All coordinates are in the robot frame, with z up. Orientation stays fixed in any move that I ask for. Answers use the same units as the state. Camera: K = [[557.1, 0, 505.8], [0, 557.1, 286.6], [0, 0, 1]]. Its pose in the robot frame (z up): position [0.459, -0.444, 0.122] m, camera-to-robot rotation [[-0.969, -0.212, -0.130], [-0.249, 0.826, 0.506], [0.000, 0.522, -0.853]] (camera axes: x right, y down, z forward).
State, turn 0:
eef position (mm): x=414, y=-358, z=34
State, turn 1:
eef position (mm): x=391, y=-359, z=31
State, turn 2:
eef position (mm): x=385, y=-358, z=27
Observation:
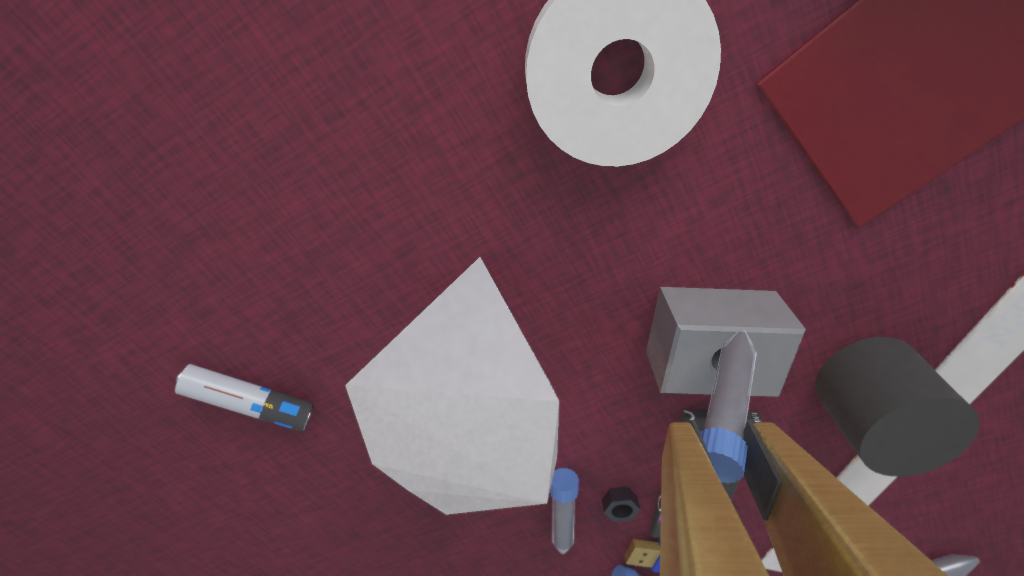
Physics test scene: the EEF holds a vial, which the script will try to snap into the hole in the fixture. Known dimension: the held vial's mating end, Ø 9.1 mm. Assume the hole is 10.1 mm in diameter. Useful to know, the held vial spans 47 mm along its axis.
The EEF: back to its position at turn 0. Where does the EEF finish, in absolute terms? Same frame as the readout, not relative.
x=414, y=-358, z=34
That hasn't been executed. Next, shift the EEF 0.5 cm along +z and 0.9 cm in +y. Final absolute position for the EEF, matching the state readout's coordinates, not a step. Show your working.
Now at x=385, y=-358, z=27
Move by x=0, y=9, z=5
x: 385 + 0 = 385
y: -358 + 9 = -349
z: 27 + 5 = 32
Answer: x=385, y=-349, z=32
